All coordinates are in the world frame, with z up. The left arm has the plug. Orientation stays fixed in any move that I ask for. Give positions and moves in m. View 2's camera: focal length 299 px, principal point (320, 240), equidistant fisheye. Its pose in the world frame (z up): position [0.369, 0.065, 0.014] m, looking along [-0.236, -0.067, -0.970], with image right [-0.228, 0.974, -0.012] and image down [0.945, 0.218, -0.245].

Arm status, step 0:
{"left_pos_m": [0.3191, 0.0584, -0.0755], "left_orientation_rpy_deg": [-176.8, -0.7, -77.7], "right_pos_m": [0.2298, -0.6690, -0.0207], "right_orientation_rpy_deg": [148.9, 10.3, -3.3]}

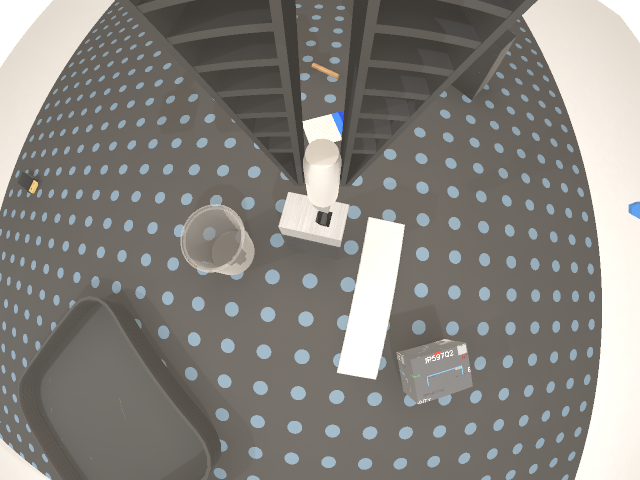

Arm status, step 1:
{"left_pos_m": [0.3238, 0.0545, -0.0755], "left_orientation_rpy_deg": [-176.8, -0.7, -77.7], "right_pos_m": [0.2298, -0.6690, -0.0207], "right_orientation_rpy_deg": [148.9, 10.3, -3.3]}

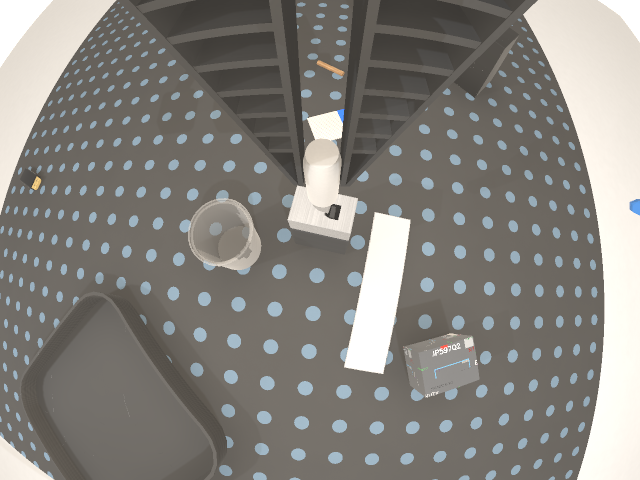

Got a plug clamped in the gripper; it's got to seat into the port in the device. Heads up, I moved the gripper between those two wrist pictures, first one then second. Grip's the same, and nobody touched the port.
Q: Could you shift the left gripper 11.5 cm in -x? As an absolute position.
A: [0.2088, 0.0545, -0.0755]
